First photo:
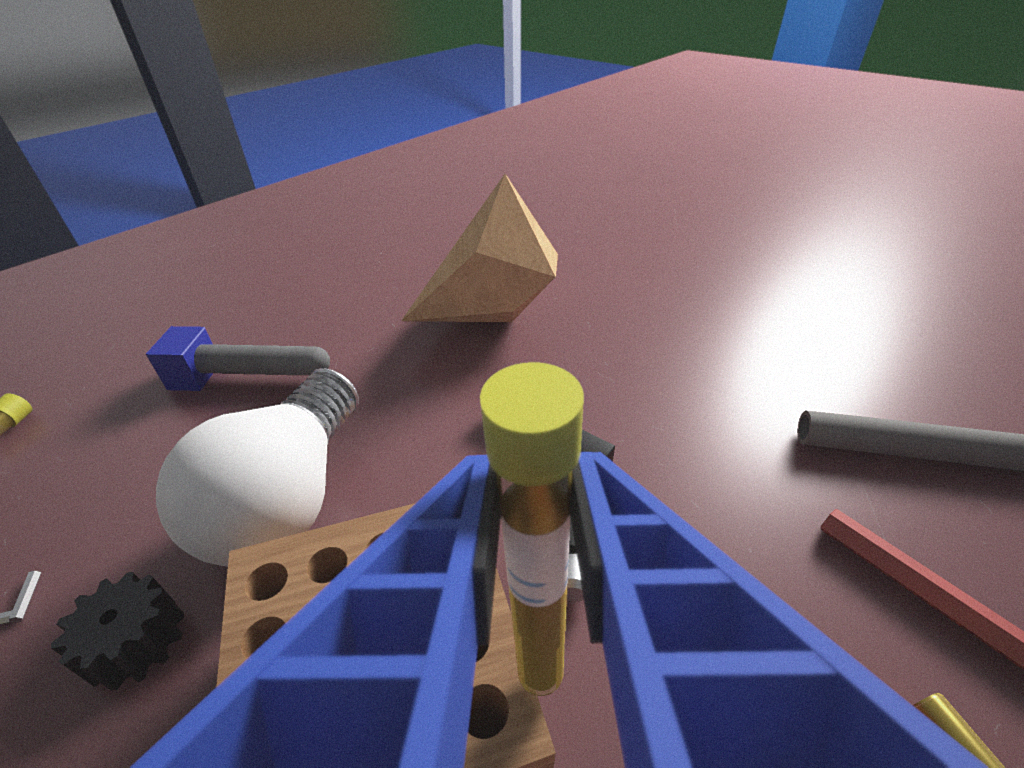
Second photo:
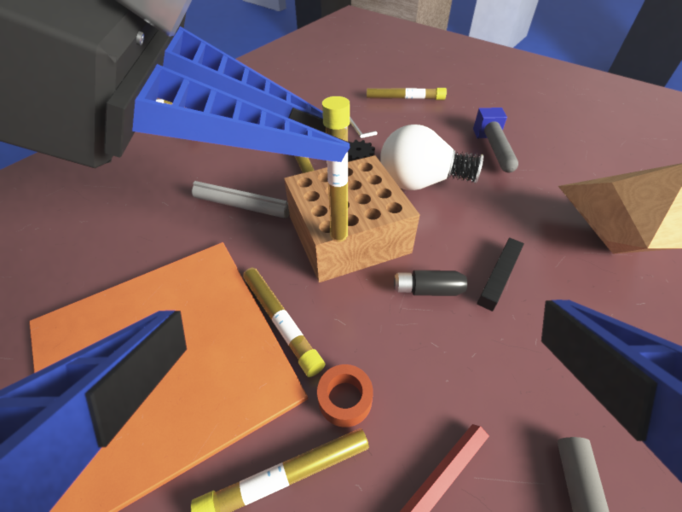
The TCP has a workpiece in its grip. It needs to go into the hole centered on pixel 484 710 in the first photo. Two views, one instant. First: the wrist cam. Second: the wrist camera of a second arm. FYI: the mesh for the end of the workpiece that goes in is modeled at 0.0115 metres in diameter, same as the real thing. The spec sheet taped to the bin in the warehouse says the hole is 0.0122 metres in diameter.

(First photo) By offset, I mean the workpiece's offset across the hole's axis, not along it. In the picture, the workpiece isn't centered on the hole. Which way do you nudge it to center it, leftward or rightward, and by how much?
Leftward, 14.4 mm
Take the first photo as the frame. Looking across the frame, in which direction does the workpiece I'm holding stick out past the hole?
To the right.
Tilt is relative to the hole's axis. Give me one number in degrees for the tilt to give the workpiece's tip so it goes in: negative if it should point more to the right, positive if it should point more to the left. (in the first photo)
+2°
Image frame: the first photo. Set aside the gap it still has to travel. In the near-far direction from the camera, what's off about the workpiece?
It's too far from the camera.
